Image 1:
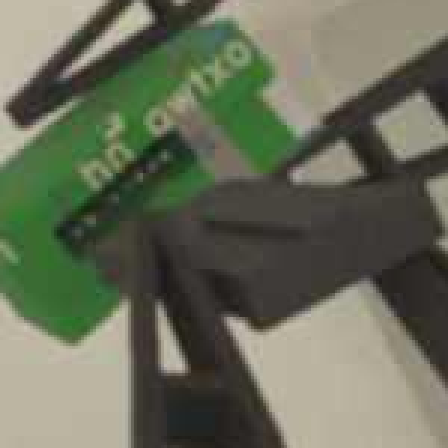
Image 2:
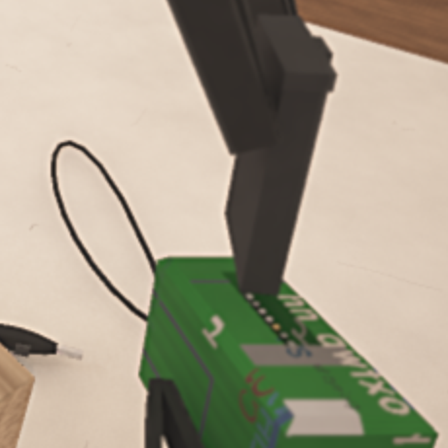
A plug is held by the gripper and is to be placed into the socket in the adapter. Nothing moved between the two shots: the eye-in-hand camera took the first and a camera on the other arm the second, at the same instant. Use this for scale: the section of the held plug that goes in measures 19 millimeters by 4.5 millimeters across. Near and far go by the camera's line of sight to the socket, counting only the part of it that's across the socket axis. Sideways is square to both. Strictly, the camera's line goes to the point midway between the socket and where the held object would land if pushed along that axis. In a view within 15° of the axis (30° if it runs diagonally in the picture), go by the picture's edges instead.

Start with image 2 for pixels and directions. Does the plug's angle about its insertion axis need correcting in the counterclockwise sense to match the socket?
Yes.
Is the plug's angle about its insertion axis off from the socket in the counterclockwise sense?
No.
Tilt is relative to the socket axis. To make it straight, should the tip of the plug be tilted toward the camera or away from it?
The tip should be tilted 8° toward the camera.
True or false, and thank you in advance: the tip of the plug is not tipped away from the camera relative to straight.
False
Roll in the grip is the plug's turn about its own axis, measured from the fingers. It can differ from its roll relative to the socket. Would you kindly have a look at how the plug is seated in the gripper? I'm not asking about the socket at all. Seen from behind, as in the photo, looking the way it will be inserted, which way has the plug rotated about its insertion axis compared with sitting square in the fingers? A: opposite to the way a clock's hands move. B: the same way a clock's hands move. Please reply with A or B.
A
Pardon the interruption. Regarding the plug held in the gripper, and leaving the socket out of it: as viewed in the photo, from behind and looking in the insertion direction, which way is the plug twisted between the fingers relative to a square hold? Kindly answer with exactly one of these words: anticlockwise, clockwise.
anticlockwise
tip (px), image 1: (164, 231)
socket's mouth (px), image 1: (126, 194)
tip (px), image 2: (248, 252)
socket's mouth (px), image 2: (268, 305)
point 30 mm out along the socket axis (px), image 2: (317, 91)
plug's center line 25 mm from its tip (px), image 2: (286, 77)
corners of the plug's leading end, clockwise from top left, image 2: (223, 215), (256, 217), (278, 297), (239, 293)
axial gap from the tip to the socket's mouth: 7 mm
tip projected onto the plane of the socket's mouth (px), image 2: (238, 300)
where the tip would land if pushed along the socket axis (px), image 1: (138, 225)
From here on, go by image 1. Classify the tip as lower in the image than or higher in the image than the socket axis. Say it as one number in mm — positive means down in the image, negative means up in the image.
3
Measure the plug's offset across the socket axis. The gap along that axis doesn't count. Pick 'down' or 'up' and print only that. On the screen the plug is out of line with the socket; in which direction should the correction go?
up
